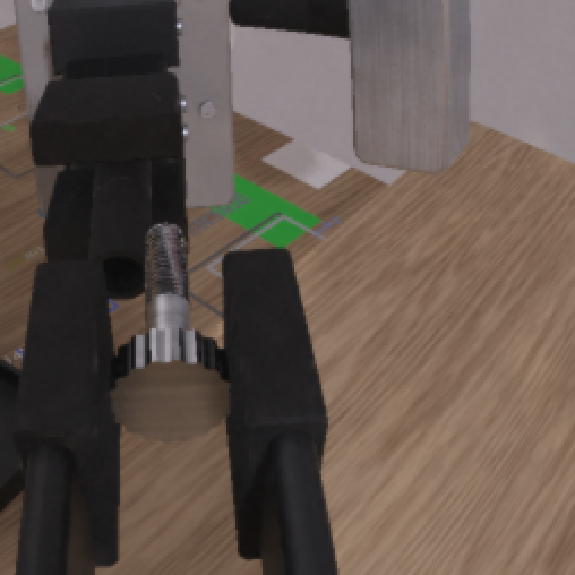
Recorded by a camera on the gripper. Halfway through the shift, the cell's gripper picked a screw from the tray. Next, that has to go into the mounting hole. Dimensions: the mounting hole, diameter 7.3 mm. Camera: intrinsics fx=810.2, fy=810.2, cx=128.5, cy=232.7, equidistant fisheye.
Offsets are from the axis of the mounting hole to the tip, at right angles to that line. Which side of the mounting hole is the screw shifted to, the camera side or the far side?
The camera side, 7.2 mm.
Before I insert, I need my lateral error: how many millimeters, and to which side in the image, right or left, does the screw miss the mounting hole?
6.6 mm, right
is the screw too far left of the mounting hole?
no
